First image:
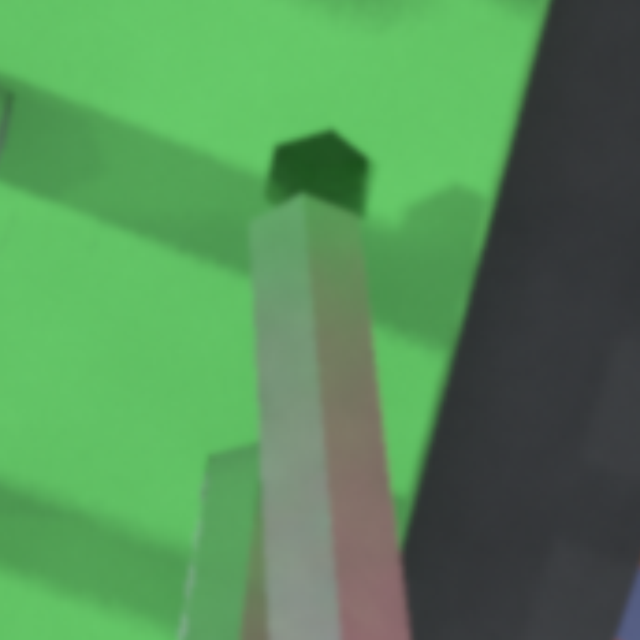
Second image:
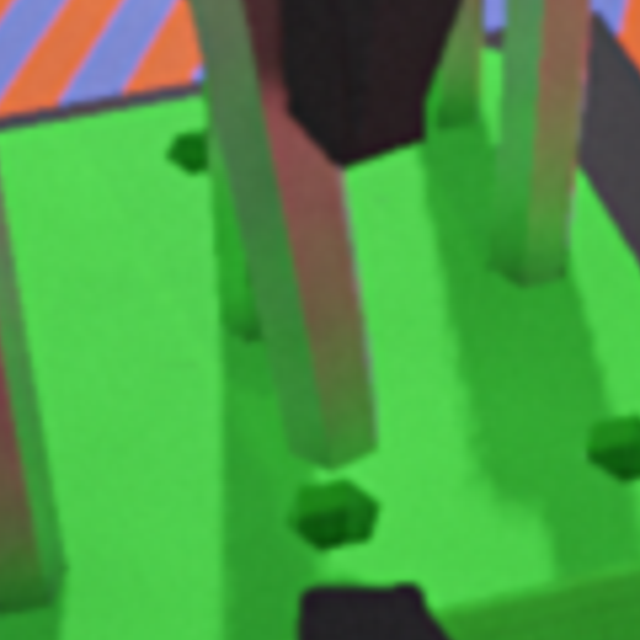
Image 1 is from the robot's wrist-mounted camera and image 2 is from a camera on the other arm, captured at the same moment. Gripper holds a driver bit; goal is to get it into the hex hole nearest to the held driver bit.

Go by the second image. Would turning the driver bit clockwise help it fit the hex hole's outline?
Yes.

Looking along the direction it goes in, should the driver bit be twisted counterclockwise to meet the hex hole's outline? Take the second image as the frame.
No.

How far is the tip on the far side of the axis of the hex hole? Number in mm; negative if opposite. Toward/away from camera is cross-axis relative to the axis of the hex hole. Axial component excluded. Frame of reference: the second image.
1

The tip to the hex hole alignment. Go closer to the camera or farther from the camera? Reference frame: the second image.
closer

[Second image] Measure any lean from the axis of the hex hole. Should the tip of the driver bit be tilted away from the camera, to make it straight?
No

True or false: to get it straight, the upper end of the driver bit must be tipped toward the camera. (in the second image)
False

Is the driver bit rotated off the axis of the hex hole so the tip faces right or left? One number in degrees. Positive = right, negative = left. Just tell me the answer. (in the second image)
6

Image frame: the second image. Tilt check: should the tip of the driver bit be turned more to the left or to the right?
left
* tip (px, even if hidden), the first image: (304, 239)
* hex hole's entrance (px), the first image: (320, 181)
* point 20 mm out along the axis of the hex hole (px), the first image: (309, 308)
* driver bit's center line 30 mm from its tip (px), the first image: (328, 525)
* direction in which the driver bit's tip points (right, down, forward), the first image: [-0.09, -0.60, 0.79]
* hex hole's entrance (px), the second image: (334, 514)
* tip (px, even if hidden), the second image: (335, 433)
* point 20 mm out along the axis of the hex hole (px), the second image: (334, 369)
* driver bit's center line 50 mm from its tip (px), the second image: (262, 44)
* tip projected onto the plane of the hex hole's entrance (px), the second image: (334, 507)
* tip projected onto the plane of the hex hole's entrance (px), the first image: (310, 176)

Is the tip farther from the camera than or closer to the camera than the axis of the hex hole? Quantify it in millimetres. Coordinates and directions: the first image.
0 mm
